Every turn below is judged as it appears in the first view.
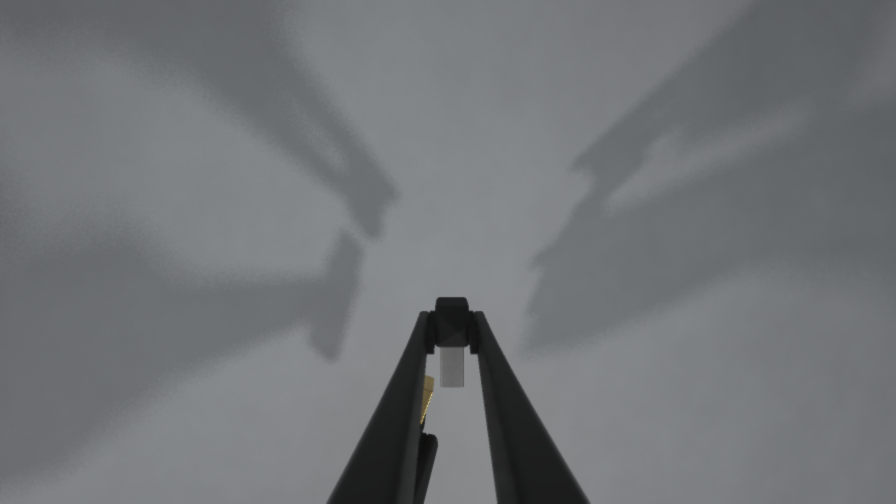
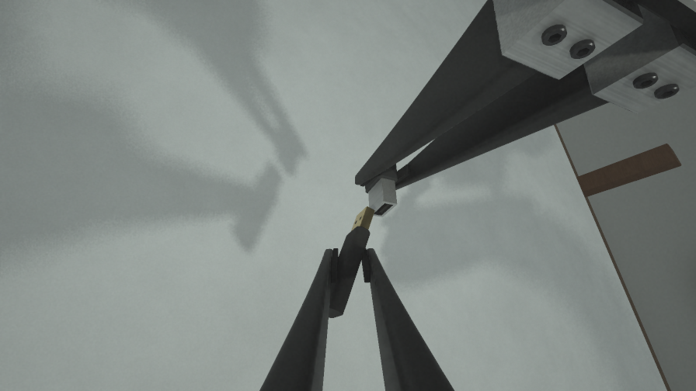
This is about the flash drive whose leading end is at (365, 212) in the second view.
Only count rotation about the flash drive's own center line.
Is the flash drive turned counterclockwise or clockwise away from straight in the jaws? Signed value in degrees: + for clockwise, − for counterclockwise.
-23.8
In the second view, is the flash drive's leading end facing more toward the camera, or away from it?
Away
